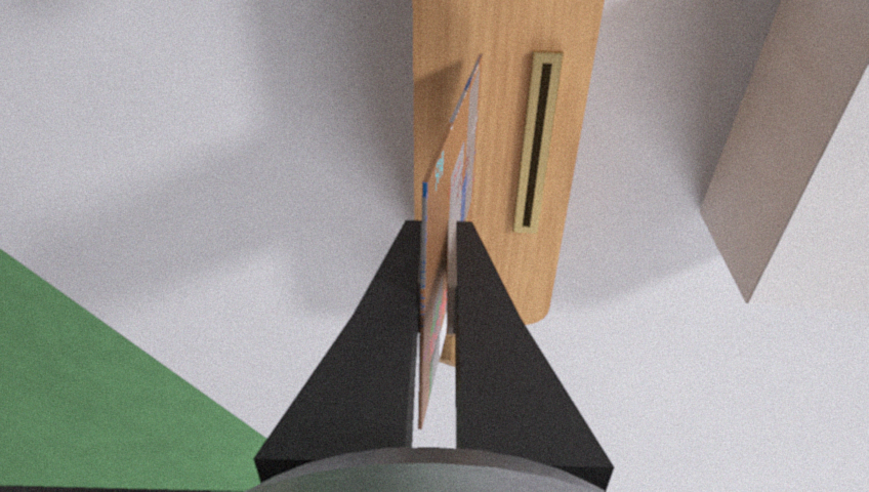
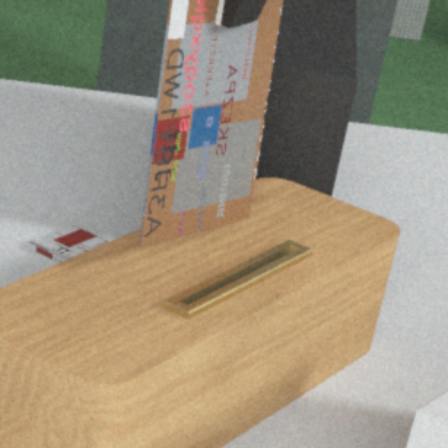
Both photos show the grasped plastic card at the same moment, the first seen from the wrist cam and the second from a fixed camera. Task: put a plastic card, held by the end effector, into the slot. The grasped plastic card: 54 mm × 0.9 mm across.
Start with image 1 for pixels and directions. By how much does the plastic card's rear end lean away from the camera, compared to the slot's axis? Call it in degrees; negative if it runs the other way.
-8
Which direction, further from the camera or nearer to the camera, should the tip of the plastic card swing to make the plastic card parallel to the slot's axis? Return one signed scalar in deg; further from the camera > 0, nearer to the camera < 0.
-8
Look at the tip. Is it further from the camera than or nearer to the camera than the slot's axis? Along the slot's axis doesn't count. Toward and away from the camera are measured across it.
nearer
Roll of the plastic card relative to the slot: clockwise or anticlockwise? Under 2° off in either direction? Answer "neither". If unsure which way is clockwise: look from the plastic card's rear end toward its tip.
neither
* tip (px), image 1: (475, 146)
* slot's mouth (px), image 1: (535, 152)
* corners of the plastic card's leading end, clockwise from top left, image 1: (479, 58), (482, 58), (471, 222), (468, 222)
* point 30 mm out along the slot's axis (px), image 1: (543, 207)
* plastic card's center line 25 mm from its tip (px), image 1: (464, 180)
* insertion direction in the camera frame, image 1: [0.06, -0.61, 0.79]
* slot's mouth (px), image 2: (242, 273)
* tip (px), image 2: (196, 231)
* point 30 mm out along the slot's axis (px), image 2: (262, 170)
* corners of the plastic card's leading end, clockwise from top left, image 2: (141, 245), (243, 218), (246, 219), (144, 246)
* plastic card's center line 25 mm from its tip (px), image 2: (209, 143)
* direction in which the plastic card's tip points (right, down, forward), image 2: [-0.10, 0.93, 0.34]
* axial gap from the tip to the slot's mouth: 4 mm
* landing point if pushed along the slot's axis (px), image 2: (193, 245)
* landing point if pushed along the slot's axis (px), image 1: (475, 139)
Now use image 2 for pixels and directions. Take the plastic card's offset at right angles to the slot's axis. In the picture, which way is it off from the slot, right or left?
left
